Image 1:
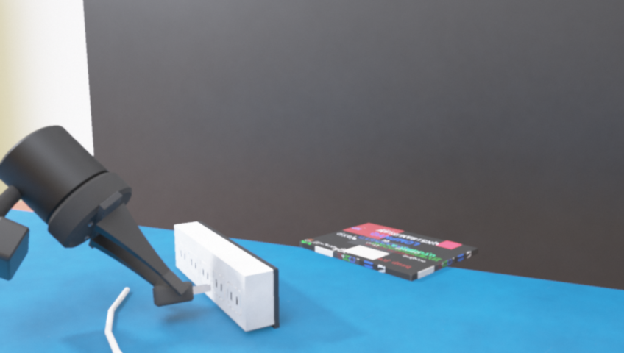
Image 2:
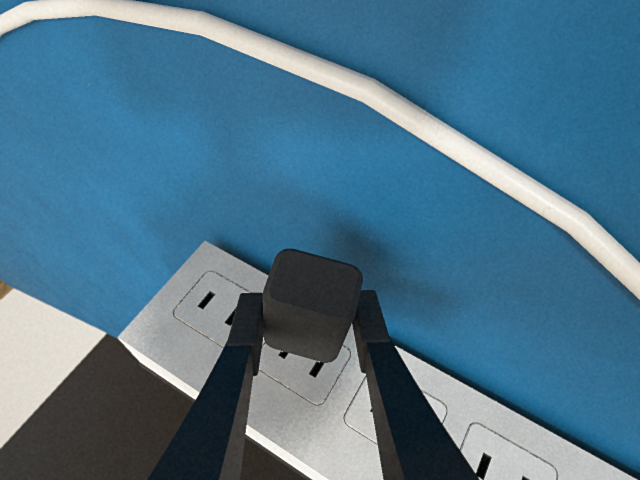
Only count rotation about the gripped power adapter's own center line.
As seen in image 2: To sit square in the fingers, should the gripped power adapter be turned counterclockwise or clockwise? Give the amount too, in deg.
counterclockwise, 16.0 deg
